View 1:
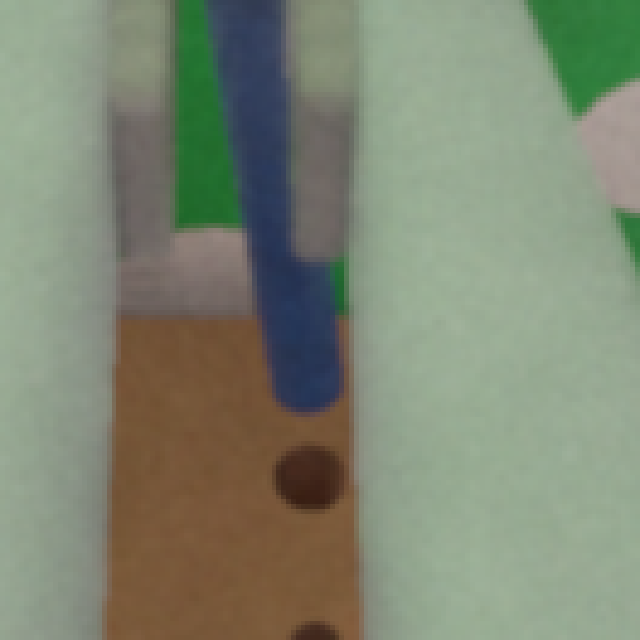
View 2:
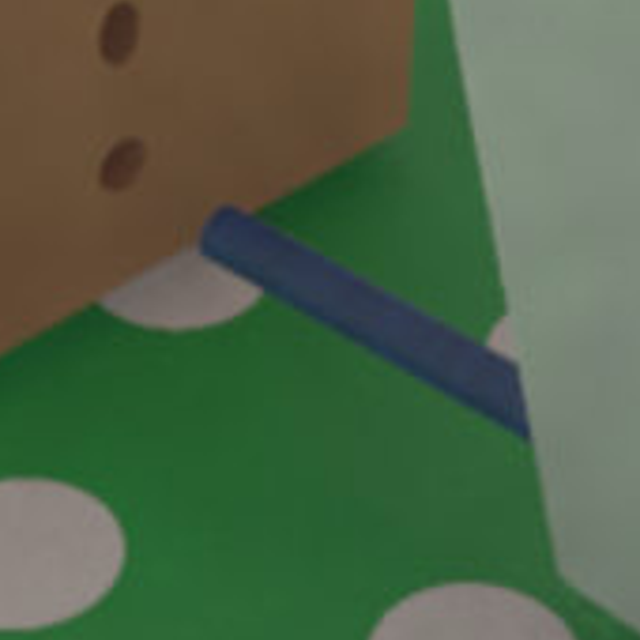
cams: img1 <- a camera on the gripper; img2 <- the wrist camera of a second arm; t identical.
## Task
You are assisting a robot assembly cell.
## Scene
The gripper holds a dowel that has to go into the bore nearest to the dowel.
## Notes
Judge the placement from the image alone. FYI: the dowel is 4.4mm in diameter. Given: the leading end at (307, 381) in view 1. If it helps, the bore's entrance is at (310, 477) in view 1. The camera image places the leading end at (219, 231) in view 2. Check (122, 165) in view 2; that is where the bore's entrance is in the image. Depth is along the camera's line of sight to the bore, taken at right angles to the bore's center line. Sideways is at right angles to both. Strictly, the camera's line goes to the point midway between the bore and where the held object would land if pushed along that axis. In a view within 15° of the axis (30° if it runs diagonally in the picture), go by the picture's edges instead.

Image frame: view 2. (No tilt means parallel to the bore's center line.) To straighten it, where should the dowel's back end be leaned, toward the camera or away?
It should be leaned toward the camera.

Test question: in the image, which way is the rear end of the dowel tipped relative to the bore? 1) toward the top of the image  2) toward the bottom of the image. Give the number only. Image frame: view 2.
1

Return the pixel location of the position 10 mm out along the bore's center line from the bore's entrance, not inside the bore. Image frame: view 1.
(315, 392)

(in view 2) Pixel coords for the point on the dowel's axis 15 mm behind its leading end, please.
(378, 321)

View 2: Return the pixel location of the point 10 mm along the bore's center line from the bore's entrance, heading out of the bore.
(212, 226)

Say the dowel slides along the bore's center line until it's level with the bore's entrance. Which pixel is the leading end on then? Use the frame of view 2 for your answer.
(127, 168)

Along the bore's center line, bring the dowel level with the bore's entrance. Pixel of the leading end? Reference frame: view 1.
(303, 469)
